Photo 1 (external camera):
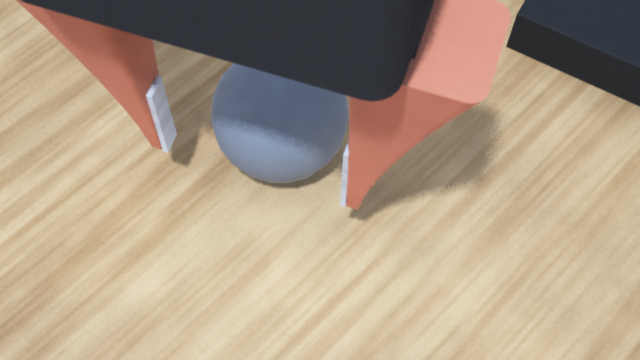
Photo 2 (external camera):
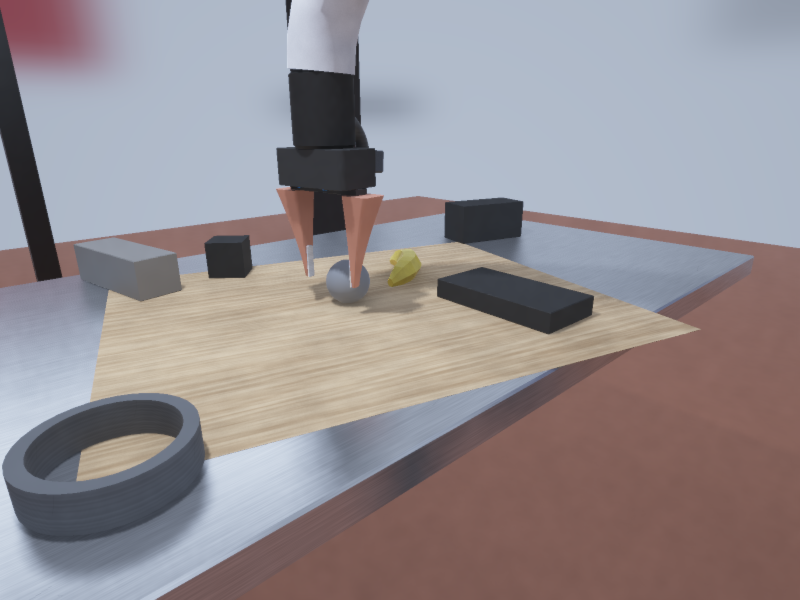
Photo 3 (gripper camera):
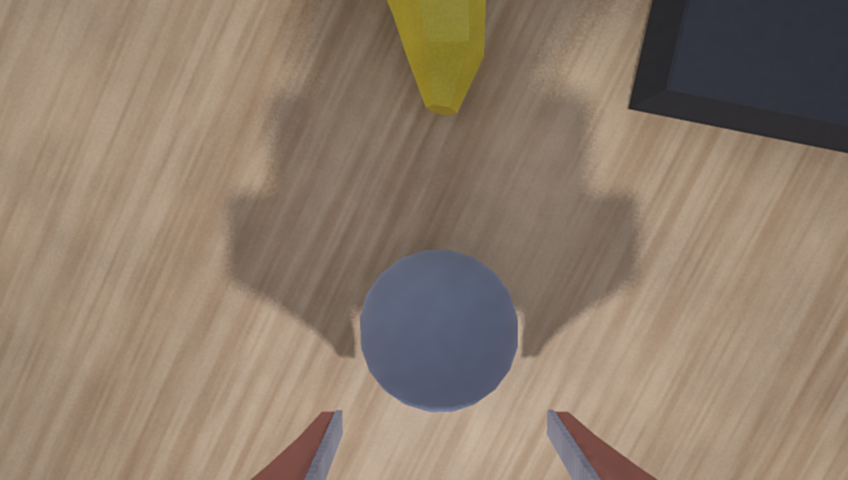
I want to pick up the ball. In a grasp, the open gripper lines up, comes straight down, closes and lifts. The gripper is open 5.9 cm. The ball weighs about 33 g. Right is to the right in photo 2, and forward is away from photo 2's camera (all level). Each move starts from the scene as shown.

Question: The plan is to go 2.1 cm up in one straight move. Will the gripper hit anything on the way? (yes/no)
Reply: no

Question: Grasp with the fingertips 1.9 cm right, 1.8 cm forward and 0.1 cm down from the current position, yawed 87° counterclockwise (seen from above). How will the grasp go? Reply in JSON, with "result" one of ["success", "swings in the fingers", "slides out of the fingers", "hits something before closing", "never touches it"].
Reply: {"result": "success"}

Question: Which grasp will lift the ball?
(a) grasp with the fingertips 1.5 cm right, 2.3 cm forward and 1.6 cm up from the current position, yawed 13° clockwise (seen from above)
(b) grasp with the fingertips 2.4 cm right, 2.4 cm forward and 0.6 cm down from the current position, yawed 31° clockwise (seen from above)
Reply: (b)

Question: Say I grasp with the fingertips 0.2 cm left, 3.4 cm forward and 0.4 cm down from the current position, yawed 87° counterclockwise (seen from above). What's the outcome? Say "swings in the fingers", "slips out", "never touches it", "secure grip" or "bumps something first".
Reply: slips out

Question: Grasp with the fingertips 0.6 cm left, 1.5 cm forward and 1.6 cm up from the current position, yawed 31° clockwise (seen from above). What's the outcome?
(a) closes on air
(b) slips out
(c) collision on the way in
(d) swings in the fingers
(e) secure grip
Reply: a

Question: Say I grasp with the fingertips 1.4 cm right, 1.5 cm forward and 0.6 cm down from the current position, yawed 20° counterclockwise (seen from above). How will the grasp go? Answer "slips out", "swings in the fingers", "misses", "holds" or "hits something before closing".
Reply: holds

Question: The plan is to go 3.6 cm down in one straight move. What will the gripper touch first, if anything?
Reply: The table

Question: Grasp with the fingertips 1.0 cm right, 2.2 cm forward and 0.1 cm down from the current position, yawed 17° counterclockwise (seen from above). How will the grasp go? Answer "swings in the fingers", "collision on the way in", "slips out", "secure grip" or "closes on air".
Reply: secure grip

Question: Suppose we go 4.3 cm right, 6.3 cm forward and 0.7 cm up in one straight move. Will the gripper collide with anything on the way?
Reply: No
